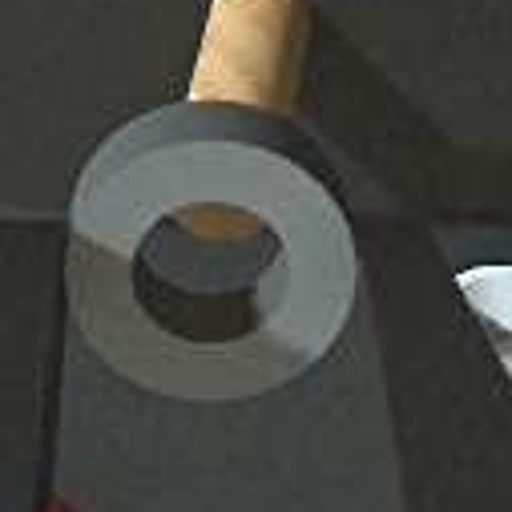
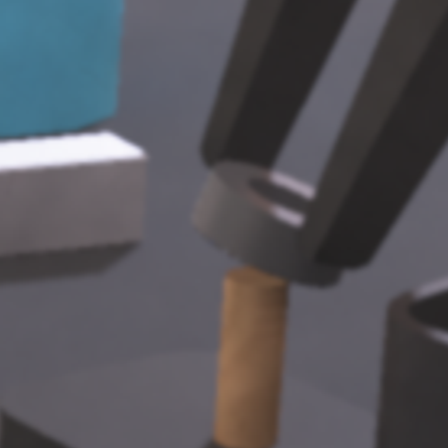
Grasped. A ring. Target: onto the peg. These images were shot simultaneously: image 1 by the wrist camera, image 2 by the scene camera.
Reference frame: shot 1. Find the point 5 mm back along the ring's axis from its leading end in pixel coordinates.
(210, 254)
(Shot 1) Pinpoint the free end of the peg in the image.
(217, 200)
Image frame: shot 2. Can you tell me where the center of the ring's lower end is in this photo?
(264, 249)
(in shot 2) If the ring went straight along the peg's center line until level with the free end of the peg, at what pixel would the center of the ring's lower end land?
(262, 276)
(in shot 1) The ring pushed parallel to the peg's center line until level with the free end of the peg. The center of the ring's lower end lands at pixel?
(217, 193)
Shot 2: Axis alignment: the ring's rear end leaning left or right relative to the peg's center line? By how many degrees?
right, 19.8°
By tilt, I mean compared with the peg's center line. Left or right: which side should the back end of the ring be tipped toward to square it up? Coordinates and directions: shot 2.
Left
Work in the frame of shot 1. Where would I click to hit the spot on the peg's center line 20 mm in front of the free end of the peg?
(173, 379)
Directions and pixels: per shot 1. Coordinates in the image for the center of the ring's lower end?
(209, 225)
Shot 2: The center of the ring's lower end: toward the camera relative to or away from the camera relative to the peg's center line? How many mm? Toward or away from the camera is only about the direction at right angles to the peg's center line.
away, 0.4 mm
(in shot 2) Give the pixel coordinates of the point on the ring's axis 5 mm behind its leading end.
(279, 218)
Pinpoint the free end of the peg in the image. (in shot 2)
(257, 276)
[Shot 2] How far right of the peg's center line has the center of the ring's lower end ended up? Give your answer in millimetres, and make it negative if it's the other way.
0.7
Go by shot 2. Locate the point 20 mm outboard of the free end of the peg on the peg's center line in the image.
(267, 140)
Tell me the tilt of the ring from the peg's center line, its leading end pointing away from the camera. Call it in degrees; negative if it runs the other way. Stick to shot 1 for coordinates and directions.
18.6
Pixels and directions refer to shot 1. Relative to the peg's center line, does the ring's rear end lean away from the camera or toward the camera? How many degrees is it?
toward, 18.6°
